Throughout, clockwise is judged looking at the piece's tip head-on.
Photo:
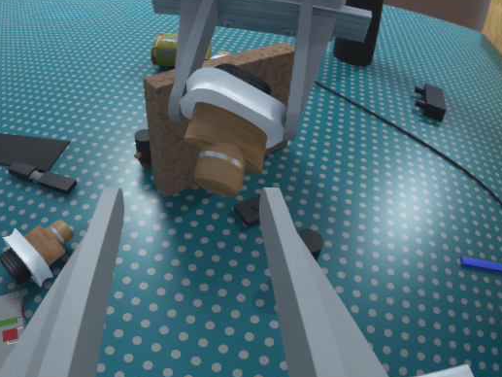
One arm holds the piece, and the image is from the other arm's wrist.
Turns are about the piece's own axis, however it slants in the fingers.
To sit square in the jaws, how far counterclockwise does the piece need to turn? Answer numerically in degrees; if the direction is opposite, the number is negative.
31
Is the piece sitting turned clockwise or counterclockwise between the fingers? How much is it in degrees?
clockwise, 31 degrees
